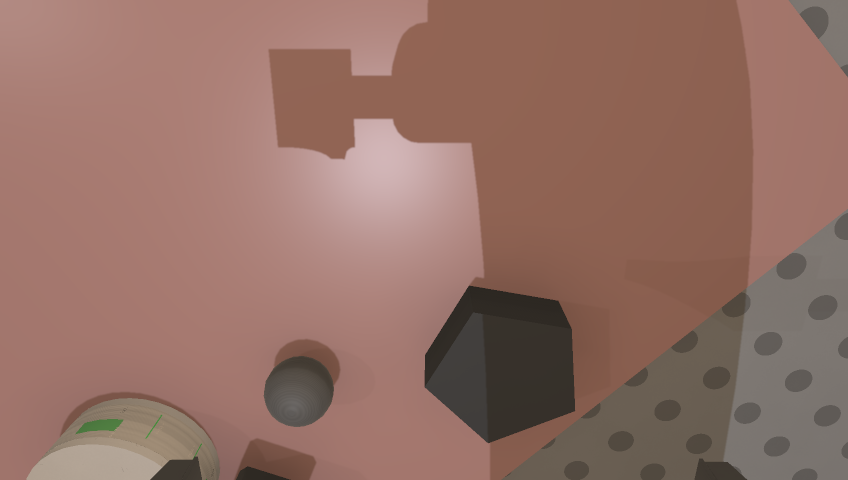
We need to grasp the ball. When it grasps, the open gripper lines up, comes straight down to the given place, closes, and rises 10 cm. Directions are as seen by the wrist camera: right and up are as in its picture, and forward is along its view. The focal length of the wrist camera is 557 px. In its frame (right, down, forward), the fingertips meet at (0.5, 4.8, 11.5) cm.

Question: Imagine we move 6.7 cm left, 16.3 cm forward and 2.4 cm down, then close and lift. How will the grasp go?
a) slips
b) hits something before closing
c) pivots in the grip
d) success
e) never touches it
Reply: d

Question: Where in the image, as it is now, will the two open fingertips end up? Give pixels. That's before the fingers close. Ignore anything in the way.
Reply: (197, 385) and (401, 386)

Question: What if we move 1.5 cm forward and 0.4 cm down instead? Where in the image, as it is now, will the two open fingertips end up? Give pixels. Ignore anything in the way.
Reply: (227, 462) and (663, 464)

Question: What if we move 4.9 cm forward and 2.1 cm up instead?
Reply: (267, 333) and (613, 334)
